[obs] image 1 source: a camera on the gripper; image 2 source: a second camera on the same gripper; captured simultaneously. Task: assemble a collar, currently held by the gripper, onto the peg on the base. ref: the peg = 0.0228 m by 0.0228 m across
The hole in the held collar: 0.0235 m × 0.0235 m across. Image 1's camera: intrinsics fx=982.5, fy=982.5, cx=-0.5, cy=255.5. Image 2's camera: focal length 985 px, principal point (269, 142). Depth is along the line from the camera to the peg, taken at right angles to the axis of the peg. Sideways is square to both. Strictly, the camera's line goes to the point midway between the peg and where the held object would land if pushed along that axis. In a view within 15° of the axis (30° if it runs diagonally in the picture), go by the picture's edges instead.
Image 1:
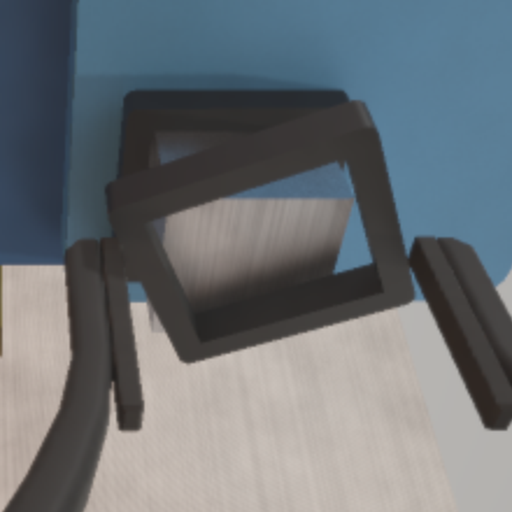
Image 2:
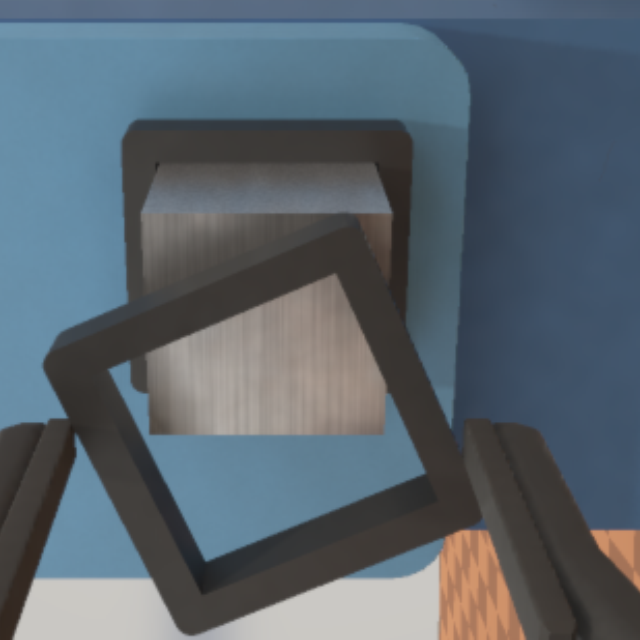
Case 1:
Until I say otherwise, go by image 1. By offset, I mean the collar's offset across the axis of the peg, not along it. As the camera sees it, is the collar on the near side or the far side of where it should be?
the near side
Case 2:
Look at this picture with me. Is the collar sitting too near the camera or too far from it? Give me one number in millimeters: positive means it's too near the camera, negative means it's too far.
+7.4 mm
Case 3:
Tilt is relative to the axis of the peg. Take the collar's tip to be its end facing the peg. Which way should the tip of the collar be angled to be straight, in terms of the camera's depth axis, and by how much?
Away from the camera, 5°
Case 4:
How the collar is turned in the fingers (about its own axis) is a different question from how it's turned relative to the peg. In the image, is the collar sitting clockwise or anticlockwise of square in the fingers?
anticlockwise
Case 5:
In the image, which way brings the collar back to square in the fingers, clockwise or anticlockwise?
clockwise
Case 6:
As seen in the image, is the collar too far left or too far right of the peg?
Too far right
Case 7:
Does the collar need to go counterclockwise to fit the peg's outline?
No
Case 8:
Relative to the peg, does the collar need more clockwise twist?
Yes.
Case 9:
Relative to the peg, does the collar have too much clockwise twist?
No.
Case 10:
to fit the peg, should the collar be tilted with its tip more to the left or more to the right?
left
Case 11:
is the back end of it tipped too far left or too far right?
left
